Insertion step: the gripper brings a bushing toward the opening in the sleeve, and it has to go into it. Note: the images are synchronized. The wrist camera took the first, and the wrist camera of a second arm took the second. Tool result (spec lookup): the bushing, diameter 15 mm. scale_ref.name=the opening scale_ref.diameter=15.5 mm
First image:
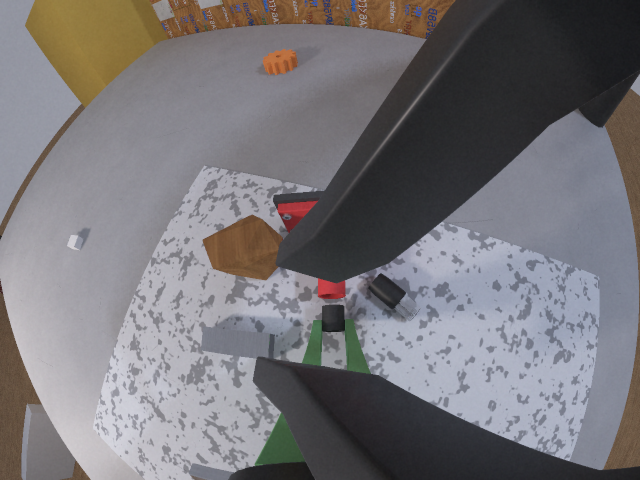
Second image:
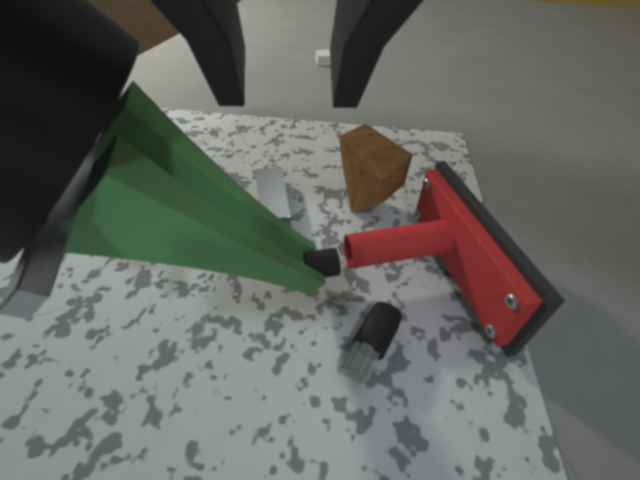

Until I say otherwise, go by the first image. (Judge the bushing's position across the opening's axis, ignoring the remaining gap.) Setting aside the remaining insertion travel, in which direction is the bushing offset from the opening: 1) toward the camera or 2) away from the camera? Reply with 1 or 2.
2
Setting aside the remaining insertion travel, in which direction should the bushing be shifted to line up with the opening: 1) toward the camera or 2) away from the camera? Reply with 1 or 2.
1
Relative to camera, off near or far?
Far
